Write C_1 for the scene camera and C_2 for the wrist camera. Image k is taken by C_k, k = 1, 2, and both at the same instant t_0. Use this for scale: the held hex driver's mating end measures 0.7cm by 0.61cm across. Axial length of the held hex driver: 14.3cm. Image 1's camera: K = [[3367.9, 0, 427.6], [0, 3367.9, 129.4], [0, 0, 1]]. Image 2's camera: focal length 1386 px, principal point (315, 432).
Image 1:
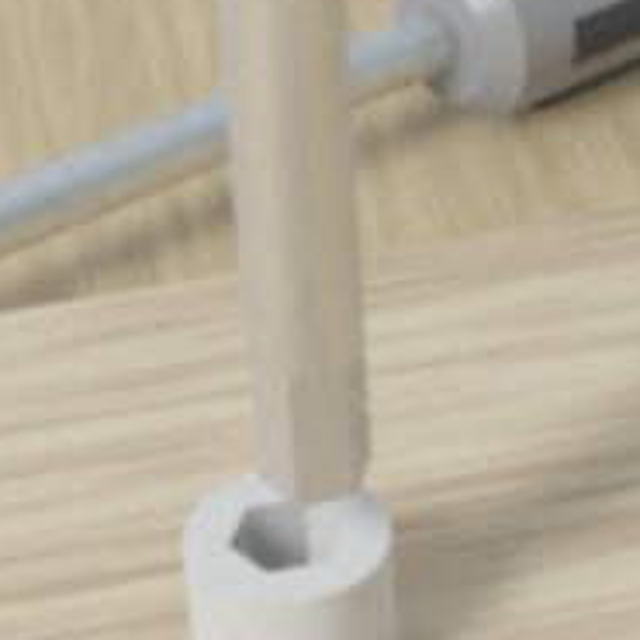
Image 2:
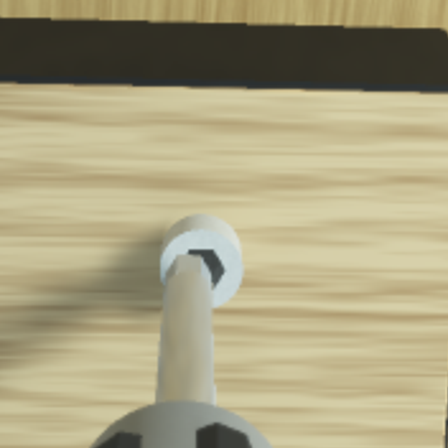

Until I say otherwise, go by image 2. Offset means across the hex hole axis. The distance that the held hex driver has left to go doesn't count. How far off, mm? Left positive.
2.0 mm

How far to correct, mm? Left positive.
-2.0 mm

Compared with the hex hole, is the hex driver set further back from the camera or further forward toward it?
Further forward

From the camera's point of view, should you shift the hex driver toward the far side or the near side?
The far side

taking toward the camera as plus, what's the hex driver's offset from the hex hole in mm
+0.8 mm
